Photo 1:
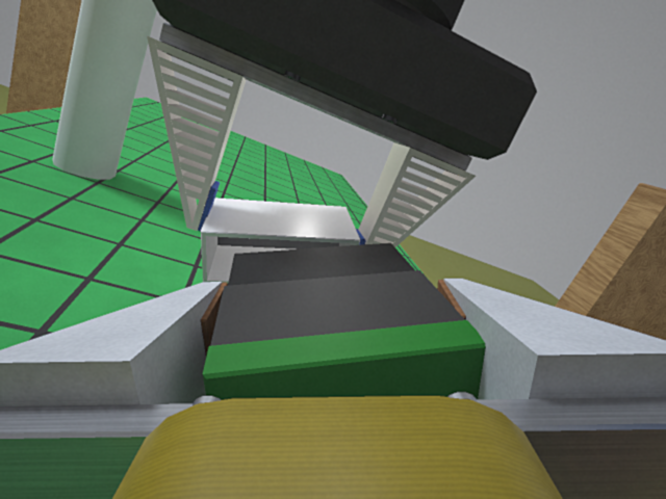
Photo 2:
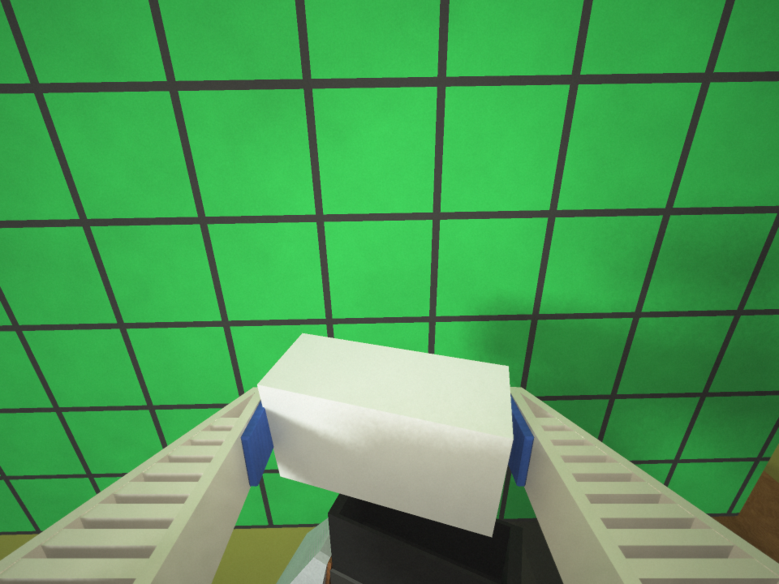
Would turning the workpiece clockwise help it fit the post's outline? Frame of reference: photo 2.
Yes.
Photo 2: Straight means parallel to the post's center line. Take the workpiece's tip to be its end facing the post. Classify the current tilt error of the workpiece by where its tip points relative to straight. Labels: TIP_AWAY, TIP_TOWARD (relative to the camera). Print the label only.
TIP_AWAY
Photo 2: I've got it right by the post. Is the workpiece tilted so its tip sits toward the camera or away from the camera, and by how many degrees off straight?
Tip away from the camera, 6.7°
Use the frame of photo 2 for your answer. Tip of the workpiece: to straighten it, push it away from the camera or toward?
Toward
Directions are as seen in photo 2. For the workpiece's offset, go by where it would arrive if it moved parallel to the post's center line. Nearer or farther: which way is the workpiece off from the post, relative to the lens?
Farther
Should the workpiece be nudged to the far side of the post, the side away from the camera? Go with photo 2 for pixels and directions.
No
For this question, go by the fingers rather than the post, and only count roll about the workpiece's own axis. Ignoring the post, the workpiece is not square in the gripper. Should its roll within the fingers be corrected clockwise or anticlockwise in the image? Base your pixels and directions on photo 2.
Anticlockwise
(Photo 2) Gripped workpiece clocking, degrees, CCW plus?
-15.9°
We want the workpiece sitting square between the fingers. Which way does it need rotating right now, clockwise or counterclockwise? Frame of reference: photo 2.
It needs rotating counterclockwise, by 15.9°.
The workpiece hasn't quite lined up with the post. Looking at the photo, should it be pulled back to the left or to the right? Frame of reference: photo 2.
It should be pulled back to the right.
